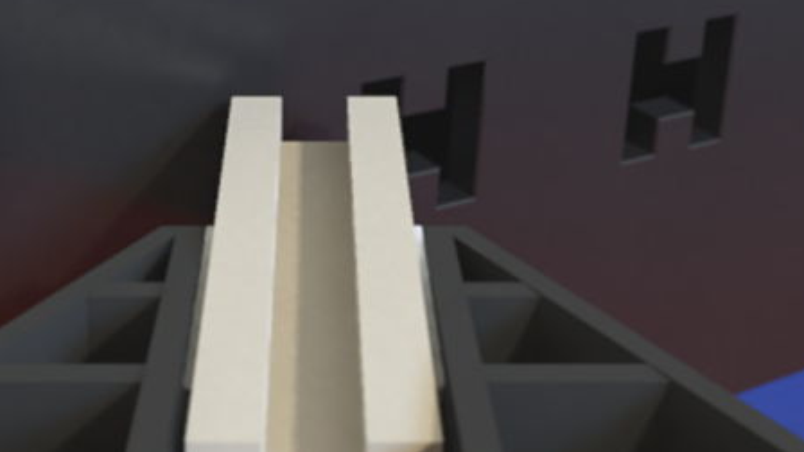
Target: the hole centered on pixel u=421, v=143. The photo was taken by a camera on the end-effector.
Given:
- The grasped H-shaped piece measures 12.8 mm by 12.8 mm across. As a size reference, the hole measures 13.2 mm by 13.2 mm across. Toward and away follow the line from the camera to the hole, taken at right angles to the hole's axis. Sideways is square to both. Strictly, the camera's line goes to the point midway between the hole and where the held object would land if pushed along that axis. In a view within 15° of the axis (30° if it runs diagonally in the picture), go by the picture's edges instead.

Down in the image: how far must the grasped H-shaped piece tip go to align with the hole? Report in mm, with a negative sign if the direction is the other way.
-6.9
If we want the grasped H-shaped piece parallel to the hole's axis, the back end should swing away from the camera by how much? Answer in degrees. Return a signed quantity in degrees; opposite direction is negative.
28
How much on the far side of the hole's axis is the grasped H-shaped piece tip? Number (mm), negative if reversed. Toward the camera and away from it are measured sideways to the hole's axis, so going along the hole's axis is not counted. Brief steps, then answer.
Tip at (314, 172), hole at (421, 143)
Gap along the axis ≈ 5.2 mm
Pushed straight in, it lands at (280, 148)
Its miss has a component of 116.0 px closer to the camera
Scale that way ≈ 8.86 px/mm
Offset = 116.0 / 8.86 = 13.1 mm
Final answer: -13.1
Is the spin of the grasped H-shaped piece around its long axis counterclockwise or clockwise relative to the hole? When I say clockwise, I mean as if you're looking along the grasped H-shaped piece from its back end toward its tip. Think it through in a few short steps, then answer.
Across its tip, its midline runs from (233, 172) to (394, 172)
Matched to the hole, that would run from (233, 168) to (394, 175)
So it's rolled about 3° counterclockwise
Final answer: Counterclockwise
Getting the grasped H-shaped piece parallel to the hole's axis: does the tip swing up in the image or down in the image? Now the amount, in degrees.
Down, 18°
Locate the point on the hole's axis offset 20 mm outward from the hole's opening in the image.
(572, 237)
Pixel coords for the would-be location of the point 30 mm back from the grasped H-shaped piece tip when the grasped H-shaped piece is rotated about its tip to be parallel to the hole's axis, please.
(561, 346)
